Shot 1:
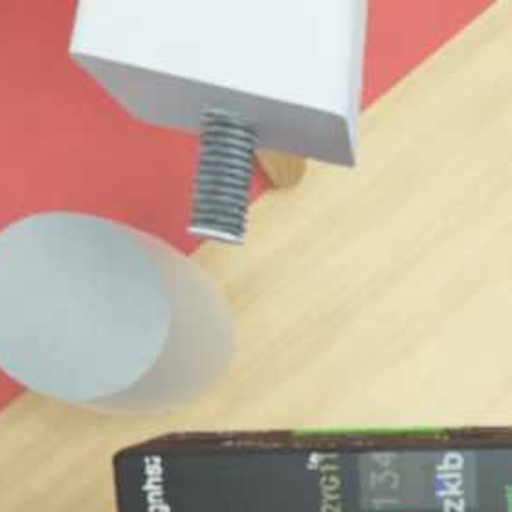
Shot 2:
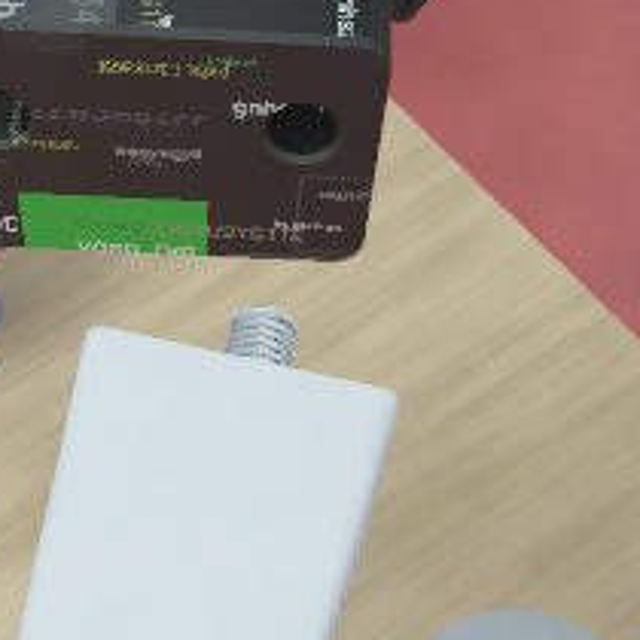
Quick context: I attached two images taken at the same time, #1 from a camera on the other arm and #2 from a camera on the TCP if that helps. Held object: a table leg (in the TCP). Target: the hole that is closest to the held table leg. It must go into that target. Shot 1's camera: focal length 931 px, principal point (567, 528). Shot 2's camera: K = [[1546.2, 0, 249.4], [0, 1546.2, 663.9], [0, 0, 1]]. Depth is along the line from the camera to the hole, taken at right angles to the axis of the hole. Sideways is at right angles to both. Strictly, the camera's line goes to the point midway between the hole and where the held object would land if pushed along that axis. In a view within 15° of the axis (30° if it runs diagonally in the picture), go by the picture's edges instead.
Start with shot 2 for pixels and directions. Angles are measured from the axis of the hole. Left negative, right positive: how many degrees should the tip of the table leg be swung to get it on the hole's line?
-11°
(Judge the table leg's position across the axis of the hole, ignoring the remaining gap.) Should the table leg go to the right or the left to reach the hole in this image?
The right
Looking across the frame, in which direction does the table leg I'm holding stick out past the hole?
To the left.
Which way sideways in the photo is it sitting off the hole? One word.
left
